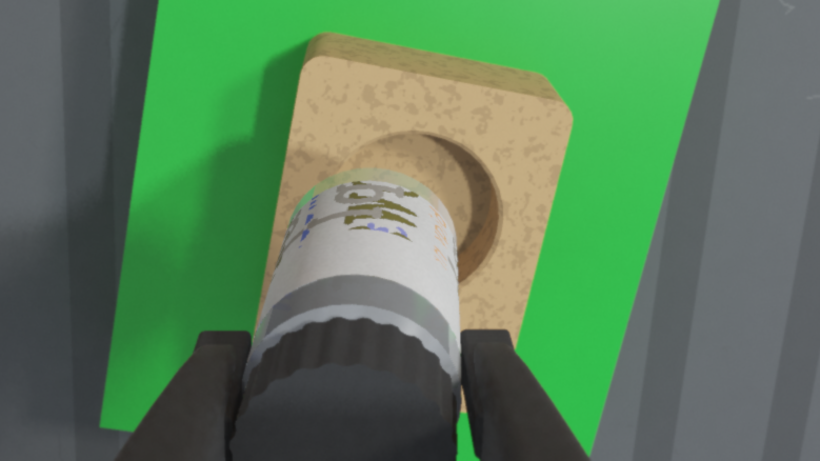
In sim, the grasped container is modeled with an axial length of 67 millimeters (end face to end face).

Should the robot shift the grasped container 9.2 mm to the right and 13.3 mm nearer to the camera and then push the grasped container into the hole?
Not yet. That move goes the wrong way. Swing the grasped container's rear end 4° to the right and 5° nearer to the camera, pivoting on its leading end. Move the grasped container 9.2 mm to the right and 13.3 mm further from the camera. Then guide it straight in.

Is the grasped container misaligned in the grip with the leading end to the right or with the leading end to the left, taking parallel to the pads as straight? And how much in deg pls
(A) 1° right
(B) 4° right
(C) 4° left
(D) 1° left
B
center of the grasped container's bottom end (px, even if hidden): [372, 241]
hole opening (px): [411, 219]
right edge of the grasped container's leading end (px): [446, 237]
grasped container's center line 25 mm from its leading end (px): [363, 305]
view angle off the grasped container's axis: 28°
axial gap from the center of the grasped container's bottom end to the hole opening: 44.9 mm
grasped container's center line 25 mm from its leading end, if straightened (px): [373, 294]
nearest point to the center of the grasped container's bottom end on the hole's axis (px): [421, 297]
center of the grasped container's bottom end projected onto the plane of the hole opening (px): [370, 171]
